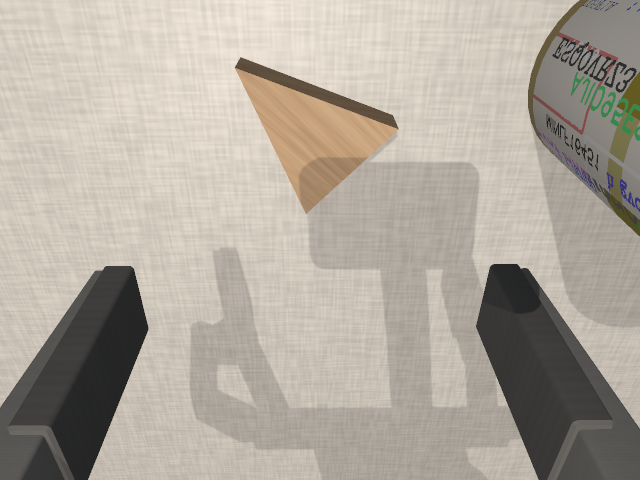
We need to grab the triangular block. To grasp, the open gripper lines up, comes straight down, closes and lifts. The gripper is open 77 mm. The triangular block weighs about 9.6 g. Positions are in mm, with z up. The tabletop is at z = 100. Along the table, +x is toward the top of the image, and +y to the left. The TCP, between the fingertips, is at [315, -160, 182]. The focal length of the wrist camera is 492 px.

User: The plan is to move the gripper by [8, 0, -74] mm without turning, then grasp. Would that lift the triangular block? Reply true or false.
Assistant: true

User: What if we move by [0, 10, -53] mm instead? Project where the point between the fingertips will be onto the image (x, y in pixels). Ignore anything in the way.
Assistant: [281, 191]

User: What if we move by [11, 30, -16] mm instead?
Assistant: [188, 220]
